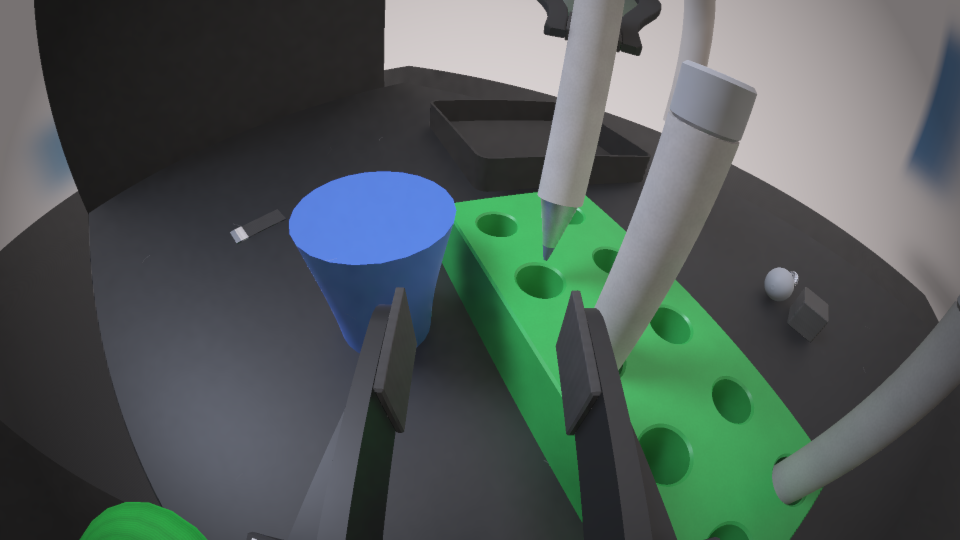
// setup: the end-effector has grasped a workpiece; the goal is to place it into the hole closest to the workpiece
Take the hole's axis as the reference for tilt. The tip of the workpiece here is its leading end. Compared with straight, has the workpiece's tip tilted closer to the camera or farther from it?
Closer to the camera.

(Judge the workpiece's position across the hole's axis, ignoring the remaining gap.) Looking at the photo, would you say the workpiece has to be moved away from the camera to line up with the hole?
No

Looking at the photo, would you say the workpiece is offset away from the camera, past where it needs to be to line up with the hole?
Yes

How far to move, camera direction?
2.6 mm toward the camera.
